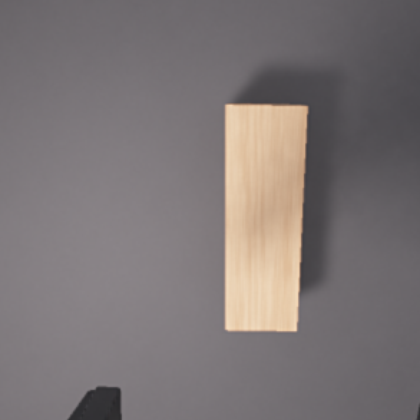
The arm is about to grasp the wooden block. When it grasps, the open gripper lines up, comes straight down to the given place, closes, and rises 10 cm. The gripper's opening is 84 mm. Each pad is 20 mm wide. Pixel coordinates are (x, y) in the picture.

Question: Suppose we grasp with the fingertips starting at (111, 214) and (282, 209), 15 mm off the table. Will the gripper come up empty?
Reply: Yes.
